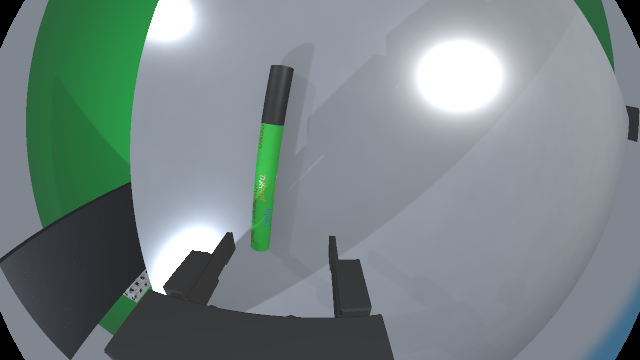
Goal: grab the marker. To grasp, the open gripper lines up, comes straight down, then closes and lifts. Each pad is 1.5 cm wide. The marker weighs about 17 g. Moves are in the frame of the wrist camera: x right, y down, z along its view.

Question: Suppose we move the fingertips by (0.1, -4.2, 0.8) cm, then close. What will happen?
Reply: It's held firmly, and lifts cleanly.

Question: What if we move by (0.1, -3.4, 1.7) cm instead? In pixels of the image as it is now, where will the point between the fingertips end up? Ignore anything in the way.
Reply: (283, 194)

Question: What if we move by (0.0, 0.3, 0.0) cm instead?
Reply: (279, 247)

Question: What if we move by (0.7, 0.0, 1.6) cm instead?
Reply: (291, 237)

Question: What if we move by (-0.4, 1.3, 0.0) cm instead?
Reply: (275, 259)
